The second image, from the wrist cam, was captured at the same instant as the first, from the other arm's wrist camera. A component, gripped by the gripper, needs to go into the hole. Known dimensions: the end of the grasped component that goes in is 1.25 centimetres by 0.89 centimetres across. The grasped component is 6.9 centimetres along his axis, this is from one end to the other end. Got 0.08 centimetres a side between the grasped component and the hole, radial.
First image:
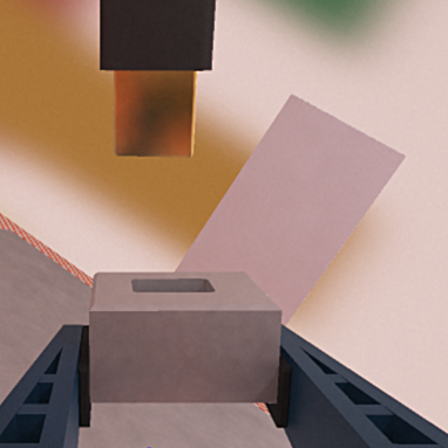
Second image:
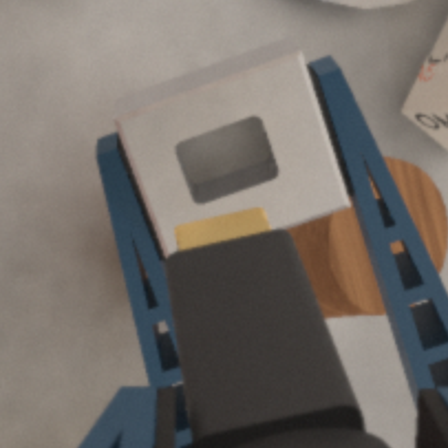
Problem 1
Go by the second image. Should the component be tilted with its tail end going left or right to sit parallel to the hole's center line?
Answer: Left

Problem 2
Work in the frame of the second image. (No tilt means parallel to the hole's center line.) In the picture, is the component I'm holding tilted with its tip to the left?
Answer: Yes

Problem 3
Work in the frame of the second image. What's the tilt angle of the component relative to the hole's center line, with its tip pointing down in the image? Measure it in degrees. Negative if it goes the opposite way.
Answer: -7

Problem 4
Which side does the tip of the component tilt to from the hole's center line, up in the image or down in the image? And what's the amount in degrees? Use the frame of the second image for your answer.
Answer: Up, 7 deg

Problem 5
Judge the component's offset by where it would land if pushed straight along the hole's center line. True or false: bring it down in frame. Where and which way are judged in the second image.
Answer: False

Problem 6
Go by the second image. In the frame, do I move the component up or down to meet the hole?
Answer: up

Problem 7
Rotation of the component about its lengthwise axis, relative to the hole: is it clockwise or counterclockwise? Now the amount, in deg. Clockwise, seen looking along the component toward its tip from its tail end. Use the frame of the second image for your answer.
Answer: Clockwise, 7 deg

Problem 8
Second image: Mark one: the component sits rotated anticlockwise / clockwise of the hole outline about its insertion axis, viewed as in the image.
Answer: clockwise
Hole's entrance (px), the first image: (171, 285)
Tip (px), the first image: (154, 152)
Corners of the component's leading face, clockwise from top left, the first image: (120, 147), (191, 148), (191, 157), (114, 155)
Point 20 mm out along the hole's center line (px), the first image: (173, 171)
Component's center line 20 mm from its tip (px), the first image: (158, 19)
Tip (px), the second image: (224, 243)
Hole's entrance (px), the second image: (227, 160)
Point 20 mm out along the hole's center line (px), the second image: (236, 194)
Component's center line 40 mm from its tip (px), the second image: (265, 397)
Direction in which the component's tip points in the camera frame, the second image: [-0.07, -0.45, 0.89]
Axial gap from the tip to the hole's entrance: 23.4 mm
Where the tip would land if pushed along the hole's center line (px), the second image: (215, 198)
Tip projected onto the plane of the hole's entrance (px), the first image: (152, 292)

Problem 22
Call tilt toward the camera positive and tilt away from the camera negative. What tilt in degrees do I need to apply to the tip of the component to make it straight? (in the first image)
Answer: +8°

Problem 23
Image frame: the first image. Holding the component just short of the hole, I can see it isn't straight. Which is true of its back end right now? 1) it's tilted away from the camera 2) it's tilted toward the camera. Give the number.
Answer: 2
